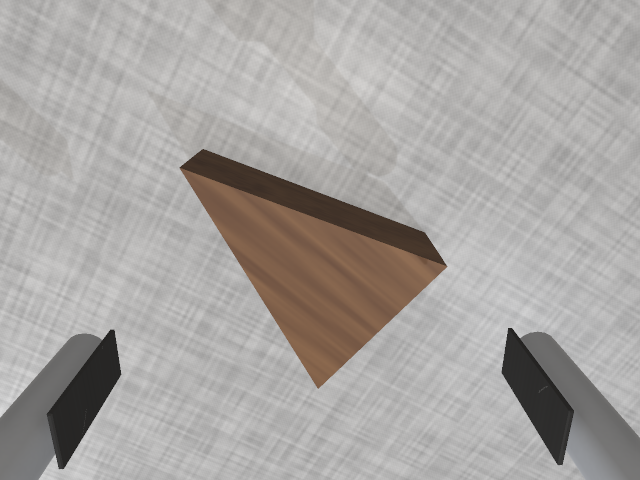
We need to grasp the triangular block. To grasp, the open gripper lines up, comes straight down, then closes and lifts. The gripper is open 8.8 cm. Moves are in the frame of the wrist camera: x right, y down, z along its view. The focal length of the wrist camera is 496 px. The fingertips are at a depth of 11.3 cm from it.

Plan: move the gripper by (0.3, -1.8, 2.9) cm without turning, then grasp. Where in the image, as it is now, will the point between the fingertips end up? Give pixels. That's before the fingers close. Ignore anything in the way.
(324, 264)

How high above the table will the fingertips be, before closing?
2.3 cm

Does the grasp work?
Yes

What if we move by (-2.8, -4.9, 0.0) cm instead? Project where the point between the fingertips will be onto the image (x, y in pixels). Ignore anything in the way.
(189, 136)

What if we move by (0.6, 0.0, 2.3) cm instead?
(335, 332)

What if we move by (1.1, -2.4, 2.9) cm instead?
(352, 246)
